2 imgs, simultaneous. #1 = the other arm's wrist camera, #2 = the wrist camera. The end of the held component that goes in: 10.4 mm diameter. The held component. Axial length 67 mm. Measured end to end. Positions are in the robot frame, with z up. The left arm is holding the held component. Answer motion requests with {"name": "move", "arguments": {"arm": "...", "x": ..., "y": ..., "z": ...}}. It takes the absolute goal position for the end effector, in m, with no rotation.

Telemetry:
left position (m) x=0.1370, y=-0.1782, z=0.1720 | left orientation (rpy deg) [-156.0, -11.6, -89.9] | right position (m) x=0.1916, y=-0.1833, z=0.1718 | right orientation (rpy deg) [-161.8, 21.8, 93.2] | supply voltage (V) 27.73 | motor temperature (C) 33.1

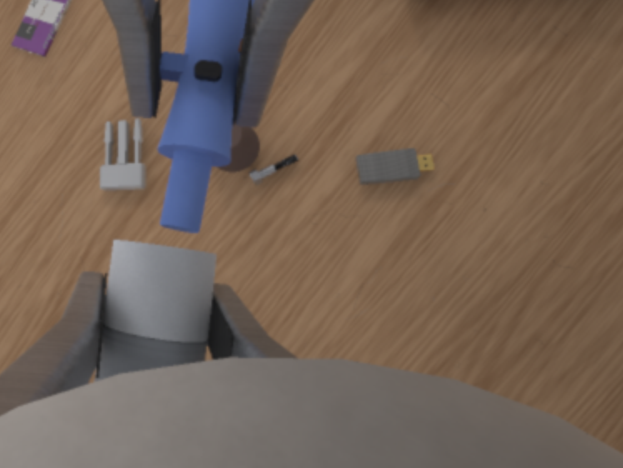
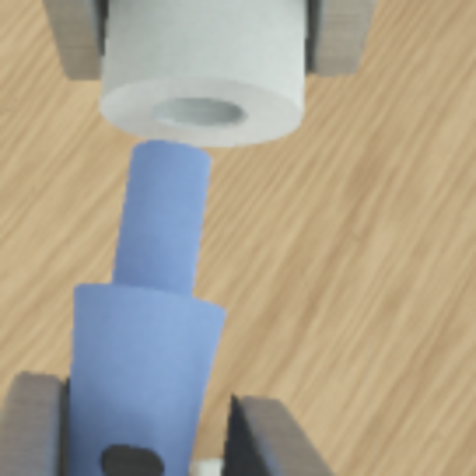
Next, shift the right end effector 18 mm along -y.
{"name": "move", "arguments": {"arm": "right", "x": 0.1916, "y": -0.2013, "z": 0.1718}}
